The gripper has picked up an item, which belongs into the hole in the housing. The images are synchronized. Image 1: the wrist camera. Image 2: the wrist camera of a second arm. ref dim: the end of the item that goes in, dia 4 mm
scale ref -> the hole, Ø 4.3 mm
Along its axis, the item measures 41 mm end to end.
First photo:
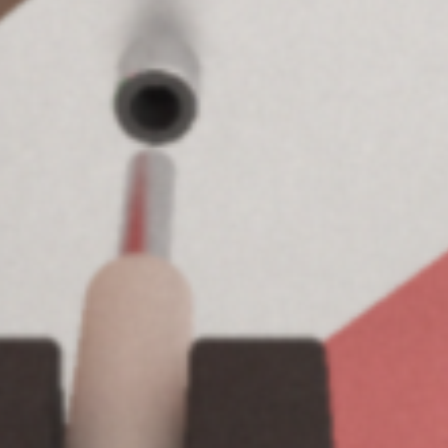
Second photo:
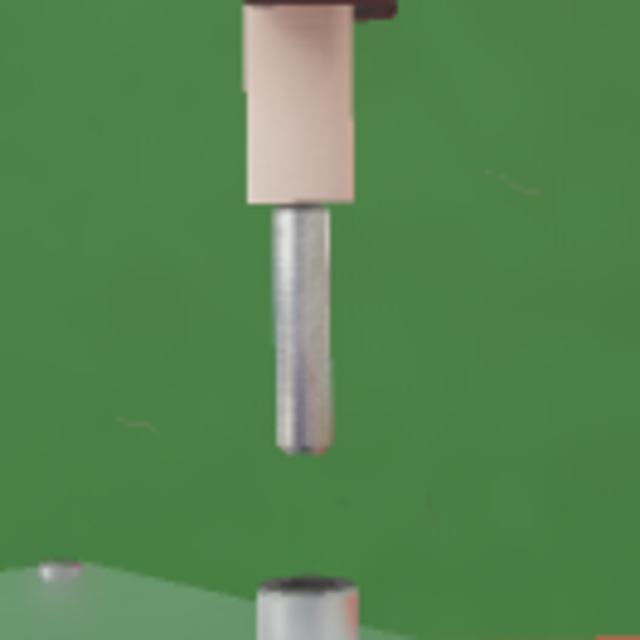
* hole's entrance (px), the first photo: [155, 107]
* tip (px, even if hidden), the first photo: [151, 168]
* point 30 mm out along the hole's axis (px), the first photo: [136, 322]
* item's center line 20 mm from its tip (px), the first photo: [137, 320]
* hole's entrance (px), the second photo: [307, 584]
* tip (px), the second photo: [304, 451]
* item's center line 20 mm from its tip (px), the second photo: [300, 173]
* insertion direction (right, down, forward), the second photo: [0.01, 1.00, 0.09]
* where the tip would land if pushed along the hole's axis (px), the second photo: [306, 584]
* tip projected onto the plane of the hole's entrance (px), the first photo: [156, 108]
